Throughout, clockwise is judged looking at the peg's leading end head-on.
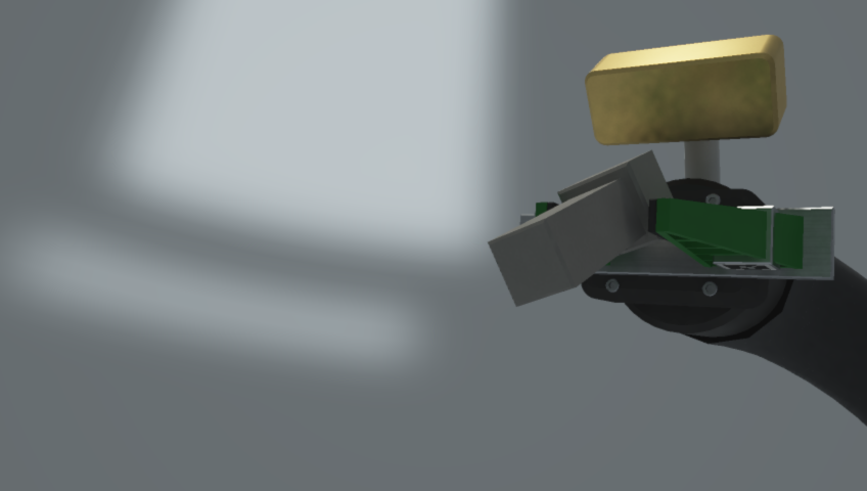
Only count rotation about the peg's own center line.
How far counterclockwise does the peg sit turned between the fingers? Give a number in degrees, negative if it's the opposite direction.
19
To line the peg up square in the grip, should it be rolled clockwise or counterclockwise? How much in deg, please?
clockwise, 19 degrees
